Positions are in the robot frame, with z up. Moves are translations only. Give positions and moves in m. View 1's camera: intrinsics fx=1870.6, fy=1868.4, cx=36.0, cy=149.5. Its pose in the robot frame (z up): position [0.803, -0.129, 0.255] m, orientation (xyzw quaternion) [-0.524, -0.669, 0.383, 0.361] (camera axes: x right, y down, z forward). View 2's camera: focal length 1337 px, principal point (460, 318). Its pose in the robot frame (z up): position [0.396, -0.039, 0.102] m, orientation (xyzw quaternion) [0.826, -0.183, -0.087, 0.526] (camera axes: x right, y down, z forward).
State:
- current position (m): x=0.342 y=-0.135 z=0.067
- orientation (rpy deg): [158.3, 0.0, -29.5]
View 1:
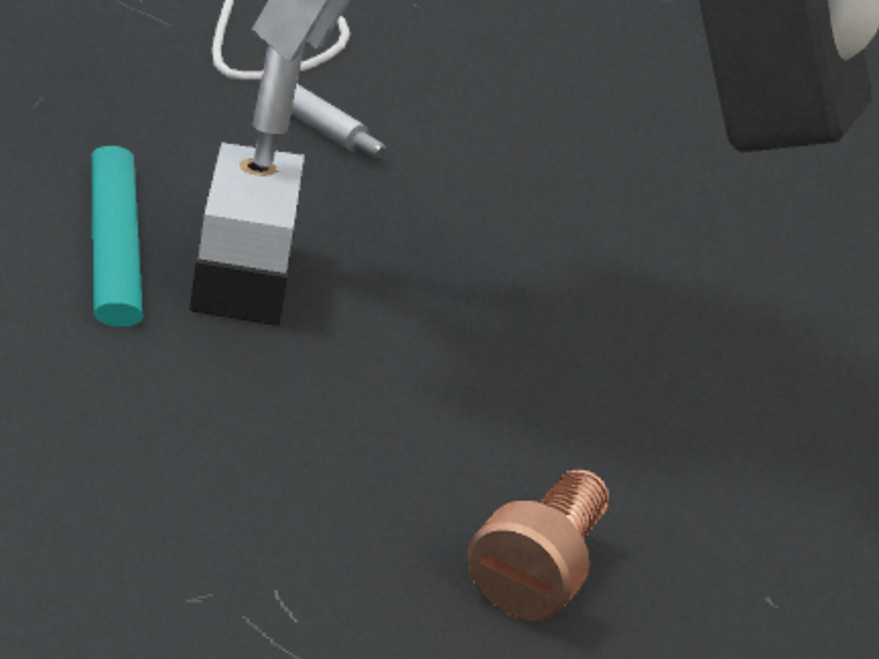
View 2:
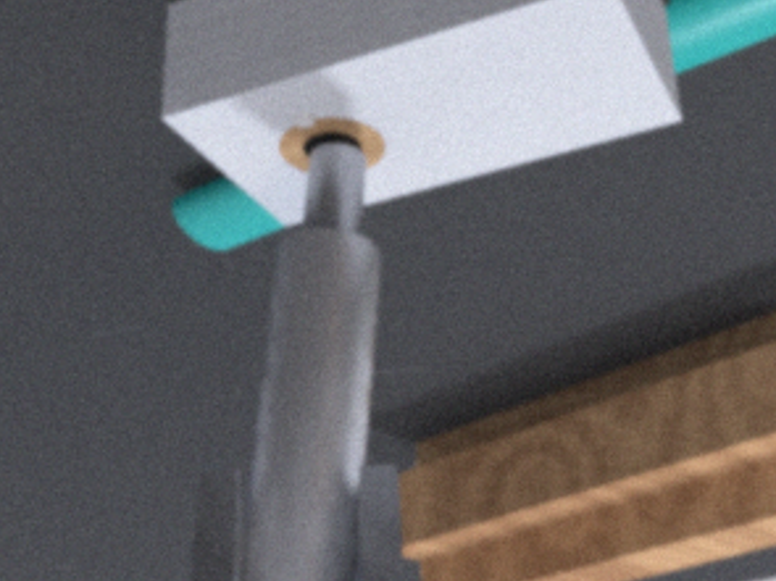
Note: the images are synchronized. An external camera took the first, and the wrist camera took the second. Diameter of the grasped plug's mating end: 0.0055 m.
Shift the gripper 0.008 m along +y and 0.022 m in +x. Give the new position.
x=0.364 y=-0.127 z=0.067
